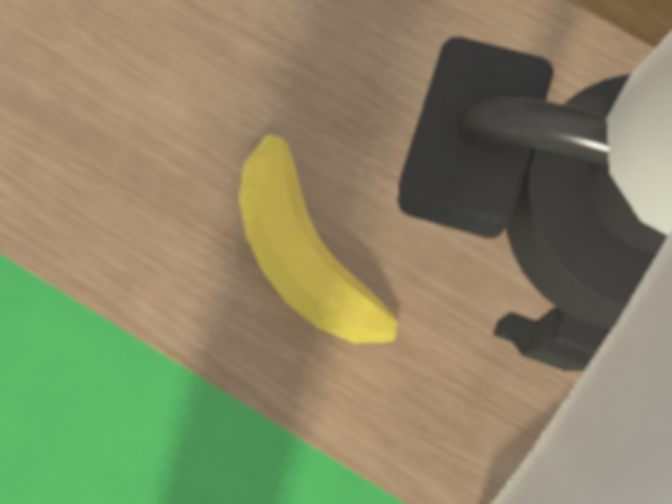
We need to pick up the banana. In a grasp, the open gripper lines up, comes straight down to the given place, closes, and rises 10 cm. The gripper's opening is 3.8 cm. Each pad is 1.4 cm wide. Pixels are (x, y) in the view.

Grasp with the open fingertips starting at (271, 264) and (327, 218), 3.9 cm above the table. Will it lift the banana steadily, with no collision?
No
